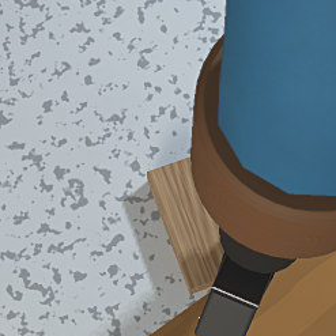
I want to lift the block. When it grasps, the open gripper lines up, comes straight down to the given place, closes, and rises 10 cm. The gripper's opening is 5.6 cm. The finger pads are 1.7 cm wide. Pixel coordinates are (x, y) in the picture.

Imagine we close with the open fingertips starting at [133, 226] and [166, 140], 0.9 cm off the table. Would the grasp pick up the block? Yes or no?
No
